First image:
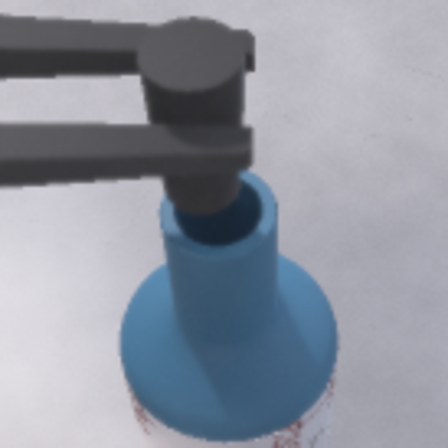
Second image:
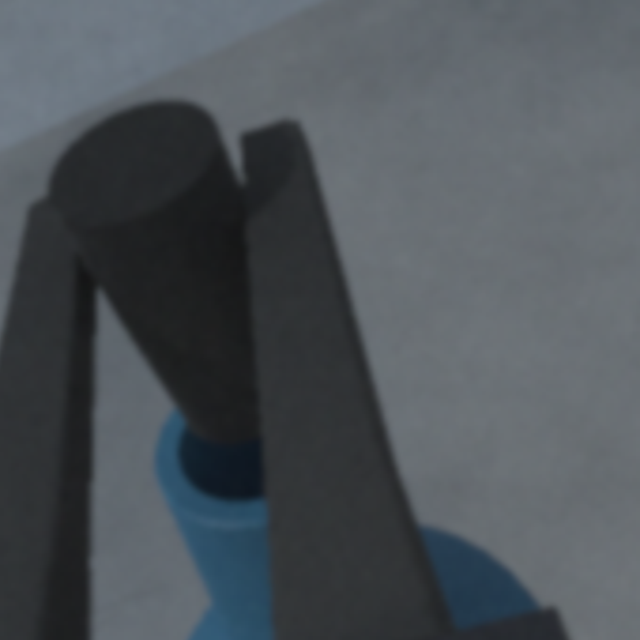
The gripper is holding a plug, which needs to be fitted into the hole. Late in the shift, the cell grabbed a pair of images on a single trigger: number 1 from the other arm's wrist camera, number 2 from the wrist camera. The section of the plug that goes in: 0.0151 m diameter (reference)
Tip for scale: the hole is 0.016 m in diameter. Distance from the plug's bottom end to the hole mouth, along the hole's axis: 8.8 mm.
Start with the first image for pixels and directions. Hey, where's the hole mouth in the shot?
(218, 209)
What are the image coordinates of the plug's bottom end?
(202, 185)
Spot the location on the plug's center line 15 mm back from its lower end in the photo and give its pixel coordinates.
(196, 121)
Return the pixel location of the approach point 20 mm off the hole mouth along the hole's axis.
(212, 134)
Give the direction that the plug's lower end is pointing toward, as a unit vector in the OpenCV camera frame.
[0.02, 0.56, 0.83]
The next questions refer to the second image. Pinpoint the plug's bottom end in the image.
(245, 387)
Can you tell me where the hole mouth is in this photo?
(253, 435)
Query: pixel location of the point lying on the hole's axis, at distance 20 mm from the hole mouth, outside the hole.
(195, 289)
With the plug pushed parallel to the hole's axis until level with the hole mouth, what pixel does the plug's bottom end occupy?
(269, 449)
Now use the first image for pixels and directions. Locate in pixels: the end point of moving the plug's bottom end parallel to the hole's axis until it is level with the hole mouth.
(205, 216)
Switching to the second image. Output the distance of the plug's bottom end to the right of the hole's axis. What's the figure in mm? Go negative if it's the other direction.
+0.9
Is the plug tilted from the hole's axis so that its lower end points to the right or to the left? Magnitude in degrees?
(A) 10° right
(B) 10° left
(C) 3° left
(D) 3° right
D
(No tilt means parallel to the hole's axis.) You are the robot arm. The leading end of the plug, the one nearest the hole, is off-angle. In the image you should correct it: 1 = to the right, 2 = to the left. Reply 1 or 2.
2
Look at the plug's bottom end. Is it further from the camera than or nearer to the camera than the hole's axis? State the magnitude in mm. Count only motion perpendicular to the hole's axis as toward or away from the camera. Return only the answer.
Nearer, 2.6 mm
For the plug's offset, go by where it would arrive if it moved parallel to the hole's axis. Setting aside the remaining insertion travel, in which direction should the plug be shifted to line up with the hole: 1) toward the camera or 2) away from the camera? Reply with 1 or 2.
2
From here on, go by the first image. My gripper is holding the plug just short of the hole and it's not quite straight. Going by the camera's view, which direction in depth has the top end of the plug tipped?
Away from the camera
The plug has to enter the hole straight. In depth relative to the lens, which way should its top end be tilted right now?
Toward the lens
